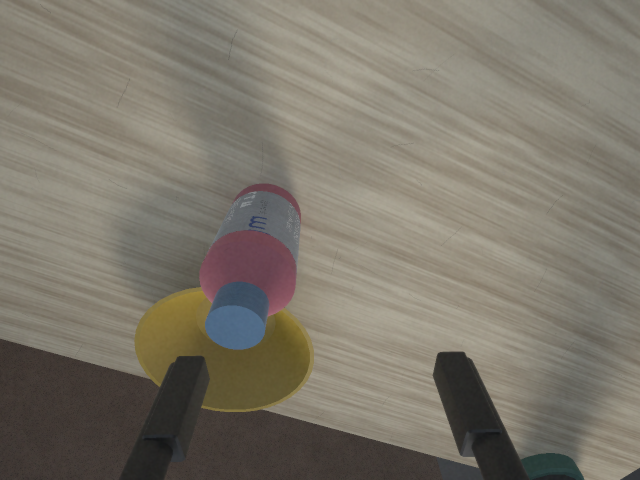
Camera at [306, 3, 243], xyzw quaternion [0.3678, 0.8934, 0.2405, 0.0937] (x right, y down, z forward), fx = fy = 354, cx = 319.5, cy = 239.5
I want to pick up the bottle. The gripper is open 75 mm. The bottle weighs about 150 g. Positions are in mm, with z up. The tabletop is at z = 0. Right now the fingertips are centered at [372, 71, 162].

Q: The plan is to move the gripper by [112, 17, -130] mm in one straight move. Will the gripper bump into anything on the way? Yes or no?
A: Yes

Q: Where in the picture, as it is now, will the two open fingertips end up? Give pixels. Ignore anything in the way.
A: [183, 313] and [280, 311]

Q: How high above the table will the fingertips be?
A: 33 mm

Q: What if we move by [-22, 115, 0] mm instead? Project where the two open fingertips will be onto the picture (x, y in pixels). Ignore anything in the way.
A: [459, 472] and [634, 469]

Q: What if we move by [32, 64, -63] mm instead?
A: [293, 359] and [422, 357]

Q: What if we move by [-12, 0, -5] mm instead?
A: [233, 338] and [459, 334]

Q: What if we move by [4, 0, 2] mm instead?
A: [199, 378] and [426, 374]

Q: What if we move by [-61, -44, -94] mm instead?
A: [263, 88] and [427, 85]

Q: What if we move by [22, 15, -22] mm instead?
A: [218, 367] and [395, 364]

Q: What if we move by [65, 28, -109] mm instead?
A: [227, 305] and [335, 303]
